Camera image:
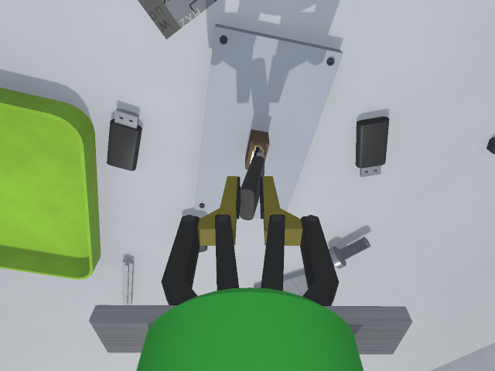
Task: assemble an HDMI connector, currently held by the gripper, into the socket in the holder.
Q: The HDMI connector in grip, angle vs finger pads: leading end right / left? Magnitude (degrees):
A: right, 11°
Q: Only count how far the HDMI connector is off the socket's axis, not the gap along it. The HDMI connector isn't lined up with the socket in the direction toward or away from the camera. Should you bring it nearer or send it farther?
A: Nearer
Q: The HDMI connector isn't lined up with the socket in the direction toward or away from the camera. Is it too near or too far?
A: Too far
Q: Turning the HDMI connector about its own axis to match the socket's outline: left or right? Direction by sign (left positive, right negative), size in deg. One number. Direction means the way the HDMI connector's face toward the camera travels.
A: -11
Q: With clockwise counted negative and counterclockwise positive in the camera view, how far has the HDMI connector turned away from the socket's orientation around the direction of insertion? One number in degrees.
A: +11°
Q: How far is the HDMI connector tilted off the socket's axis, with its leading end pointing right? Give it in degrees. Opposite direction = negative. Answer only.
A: +11
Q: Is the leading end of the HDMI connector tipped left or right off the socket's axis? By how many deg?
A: right, 11°
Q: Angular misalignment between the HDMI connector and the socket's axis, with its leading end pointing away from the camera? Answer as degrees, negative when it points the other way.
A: +2
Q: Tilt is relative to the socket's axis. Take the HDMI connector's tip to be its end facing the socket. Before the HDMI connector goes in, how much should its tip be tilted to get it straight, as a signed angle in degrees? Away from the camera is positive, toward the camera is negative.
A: -2°
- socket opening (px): [256, 157]
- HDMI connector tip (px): [260, 162]
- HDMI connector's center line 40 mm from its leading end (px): [247, 201]
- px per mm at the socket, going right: 1.6
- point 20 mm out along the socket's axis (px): [257, 175]
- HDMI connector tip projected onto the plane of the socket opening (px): [260, 158]
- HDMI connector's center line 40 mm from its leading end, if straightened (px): [262, 204]
